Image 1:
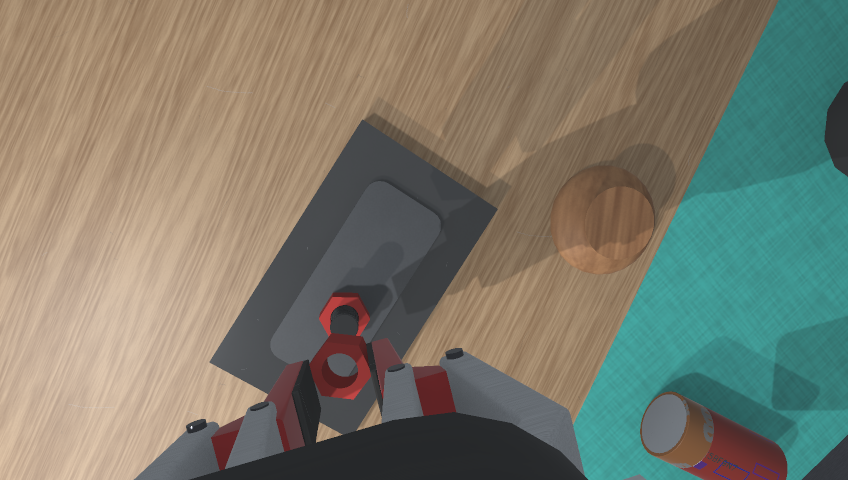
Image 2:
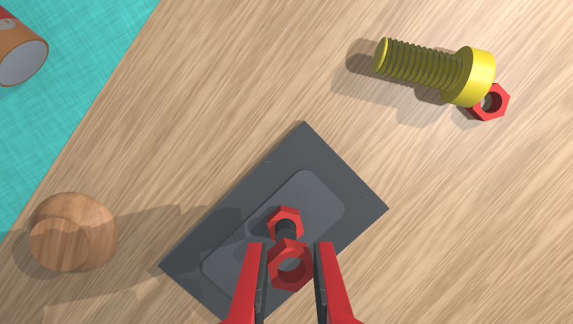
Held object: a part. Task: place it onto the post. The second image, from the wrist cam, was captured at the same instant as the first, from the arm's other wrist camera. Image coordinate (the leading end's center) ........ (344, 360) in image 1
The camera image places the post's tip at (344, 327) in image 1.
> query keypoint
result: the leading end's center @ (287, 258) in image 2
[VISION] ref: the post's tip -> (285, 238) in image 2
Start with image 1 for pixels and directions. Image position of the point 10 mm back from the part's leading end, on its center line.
(340, 370)
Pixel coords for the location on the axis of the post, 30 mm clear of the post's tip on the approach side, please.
(343, 350)
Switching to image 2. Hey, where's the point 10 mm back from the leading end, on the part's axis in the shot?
(291, 270)
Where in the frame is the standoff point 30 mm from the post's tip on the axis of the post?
(286, 266)
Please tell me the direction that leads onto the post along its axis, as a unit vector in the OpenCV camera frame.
[-0.02, -0.22, 0.98]
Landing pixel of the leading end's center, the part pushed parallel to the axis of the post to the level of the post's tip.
(286, 232)
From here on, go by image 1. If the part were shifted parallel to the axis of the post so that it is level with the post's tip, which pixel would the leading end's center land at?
(345, 336)
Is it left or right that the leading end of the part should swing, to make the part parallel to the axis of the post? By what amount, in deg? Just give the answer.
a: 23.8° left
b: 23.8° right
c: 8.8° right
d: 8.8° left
d
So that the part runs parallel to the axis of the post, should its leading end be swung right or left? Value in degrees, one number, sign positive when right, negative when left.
-8.8
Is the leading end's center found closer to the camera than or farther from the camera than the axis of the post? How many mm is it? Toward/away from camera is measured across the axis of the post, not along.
3.7 mm farther
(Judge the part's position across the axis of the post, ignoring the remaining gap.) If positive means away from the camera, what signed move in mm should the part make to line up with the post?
-3.7 mm
